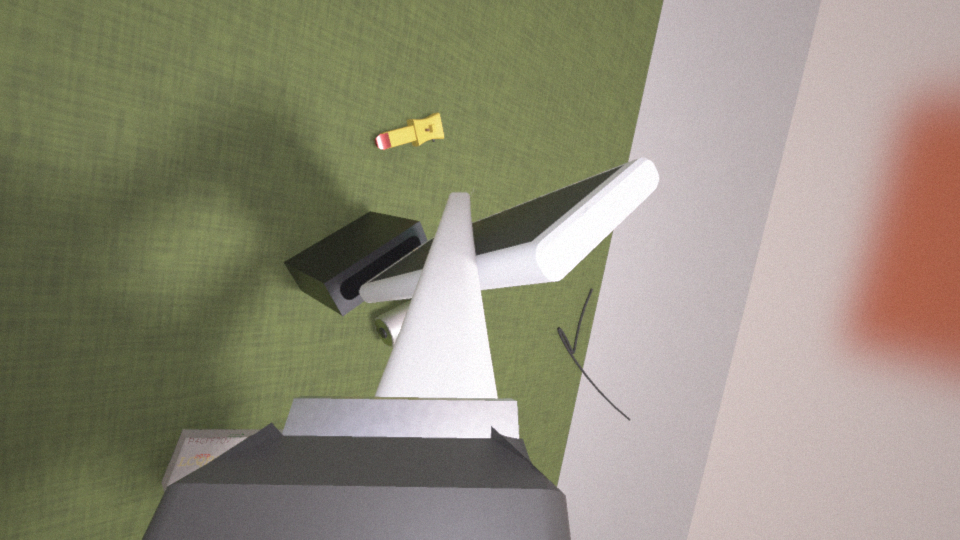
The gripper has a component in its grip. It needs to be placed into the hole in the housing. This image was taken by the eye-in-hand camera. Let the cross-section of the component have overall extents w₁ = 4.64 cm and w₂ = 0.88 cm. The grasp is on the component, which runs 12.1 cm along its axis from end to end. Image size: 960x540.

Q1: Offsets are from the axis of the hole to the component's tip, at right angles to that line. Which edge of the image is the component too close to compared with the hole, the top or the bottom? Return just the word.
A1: top
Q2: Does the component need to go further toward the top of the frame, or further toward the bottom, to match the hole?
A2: Further toward the bottom
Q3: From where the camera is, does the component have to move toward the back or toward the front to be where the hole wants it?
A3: front
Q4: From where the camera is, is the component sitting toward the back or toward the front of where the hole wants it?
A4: back
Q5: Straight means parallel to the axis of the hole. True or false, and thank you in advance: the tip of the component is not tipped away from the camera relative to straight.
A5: False
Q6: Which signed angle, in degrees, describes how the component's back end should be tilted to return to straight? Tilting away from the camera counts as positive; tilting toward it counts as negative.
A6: +18°
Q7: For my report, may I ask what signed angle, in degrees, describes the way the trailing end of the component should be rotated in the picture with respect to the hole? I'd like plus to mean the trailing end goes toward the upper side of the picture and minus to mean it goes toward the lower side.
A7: -13°
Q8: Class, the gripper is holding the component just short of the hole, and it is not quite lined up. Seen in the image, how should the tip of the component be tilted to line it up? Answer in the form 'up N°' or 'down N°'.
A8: up 13°
